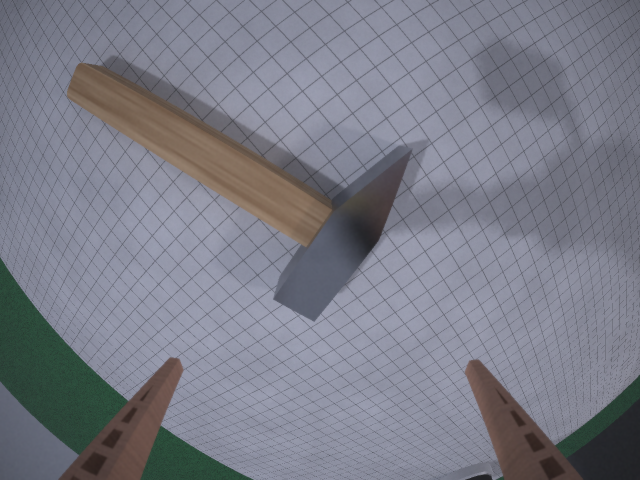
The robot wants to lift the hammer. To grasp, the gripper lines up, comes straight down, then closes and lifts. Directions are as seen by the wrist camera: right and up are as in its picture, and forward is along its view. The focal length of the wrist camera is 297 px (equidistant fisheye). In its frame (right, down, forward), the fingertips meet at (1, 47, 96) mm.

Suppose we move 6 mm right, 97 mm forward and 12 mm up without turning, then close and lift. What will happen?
It slips out as the fingers close.

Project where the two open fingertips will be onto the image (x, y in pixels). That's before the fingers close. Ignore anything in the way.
(250, 291) and (409, 292)

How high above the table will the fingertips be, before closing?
10 mm
